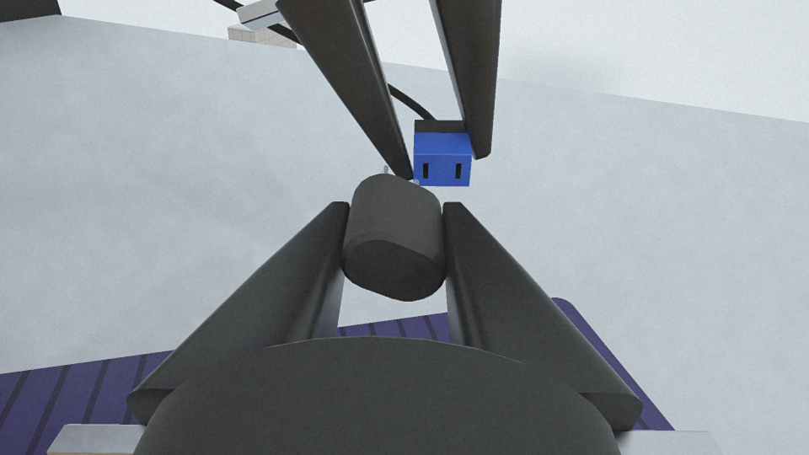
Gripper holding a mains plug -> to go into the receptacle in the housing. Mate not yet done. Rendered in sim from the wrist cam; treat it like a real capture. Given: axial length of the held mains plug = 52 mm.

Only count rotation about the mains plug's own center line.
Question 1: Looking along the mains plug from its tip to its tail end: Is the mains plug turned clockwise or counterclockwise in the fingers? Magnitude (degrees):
27 degrees counterclockwise
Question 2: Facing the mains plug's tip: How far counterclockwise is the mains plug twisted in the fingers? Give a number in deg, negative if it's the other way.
27
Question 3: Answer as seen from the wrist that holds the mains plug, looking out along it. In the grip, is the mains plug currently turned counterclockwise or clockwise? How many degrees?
27 degrees clockwise
